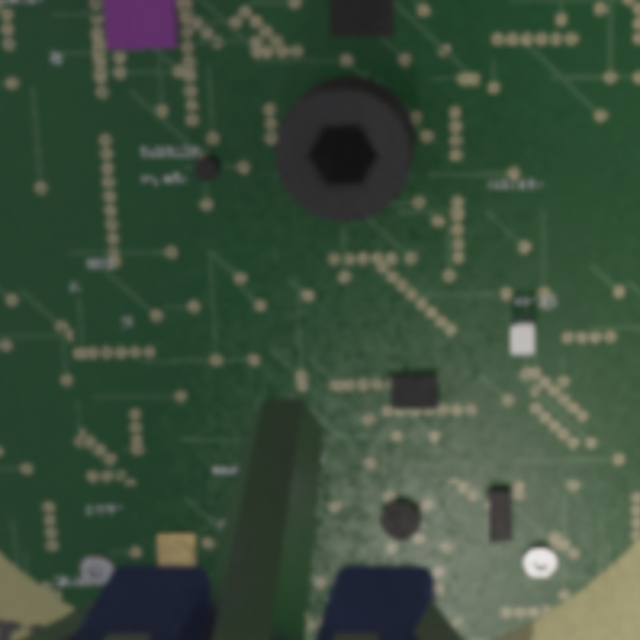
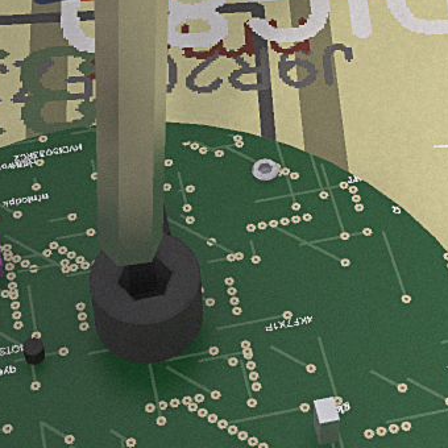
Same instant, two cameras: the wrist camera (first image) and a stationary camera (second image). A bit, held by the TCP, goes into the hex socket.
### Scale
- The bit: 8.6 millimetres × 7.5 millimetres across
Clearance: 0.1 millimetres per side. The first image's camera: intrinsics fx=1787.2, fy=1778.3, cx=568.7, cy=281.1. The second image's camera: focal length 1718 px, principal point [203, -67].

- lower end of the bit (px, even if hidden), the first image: [284, 429]
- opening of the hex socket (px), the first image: [342, 156]
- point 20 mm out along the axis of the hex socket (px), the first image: [327, 187]
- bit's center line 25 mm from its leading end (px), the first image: [272, 509]
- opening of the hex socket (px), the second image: [144, 275]
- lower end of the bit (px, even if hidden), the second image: [130, 244]
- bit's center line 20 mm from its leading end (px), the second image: [130, 142]
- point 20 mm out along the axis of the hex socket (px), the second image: [136, 196]
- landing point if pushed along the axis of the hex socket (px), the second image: [148, 406]
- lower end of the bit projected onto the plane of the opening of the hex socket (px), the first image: [322, 327]
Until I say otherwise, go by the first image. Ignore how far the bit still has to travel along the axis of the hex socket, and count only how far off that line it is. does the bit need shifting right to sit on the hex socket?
yes
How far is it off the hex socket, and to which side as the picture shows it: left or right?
3.5 mm to the left
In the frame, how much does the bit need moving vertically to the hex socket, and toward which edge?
23.0 mm, toward the top edge
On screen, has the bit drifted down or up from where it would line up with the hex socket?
Down
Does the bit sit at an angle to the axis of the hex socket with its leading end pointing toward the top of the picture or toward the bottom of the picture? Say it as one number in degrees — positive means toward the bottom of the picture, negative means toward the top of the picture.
+2
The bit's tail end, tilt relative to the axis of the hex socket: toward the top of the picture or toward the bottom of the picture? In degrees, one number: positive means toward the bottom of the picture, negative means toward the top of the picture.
-2
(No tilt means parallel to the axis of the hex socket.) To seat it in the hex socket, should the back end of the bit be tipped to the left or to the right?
left
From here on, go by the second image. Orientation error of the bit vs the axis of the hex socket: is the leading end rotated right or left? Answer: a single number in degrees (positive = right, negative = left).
-4
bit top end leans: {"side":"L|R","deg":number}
{"side":"R","deg":4}
